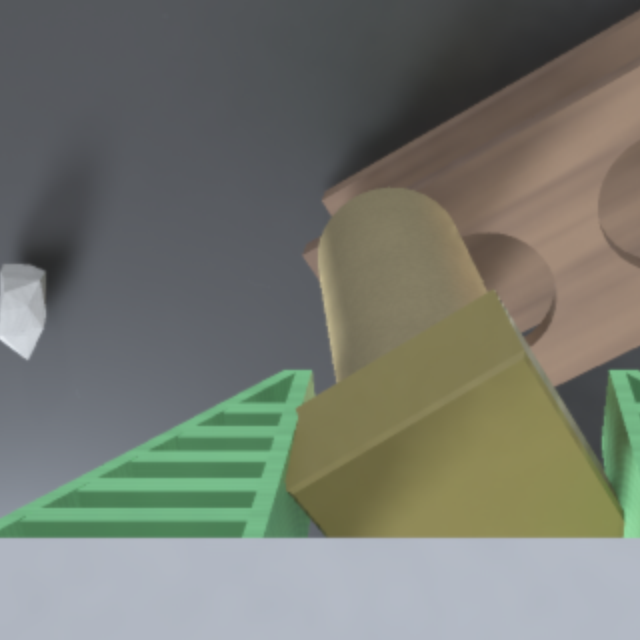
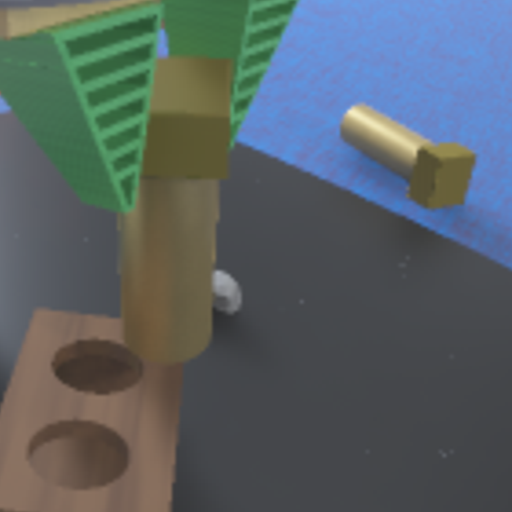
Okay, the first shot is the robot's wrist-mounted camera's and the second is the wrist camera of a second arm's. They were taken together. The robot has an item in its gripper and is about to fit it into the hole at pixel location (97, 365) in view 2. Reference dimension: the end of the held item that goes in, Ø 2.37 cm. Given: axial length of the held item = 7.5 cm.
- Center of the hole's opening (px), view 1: (487, 299)
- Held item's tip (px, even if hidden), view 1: (389, 255)
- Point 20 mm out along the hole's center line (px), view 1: (489, 350)
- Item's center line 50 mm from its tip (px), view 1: (435, 402)
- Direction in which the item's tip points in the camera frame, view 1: [-0.17, -0.52, 0.84]
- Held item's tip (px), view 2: (166, 336)
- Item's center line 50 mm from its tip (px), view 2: (167, 178)
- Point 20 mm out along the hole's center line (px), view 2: (102, 301)
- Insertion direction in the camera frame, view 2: [-0.07, 0.80, 0.60]
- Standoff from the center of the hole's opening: 5.9 mm
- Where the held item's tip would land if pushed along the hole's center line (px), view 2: (164, 354)
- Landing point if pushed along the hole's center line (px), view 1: (391, 242)

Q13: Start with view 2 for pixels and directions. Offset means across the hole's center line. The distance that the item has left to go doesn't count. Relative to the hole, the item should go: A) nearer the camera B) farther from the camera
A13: A

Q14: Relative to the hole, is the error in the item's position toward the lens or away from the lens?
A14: Away from the lens

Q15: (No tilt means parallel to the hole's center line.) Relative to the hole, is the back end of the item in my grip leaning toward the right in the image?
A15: No

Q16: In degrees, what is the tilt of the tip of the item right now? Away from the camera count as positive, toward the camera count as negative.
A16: +8.6°

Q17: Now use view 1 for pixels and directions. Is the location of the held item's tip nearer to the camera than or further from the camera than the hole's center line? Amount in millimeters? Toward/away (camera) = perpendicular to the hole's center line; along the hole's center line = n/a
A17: Nearer, 9.3 mm
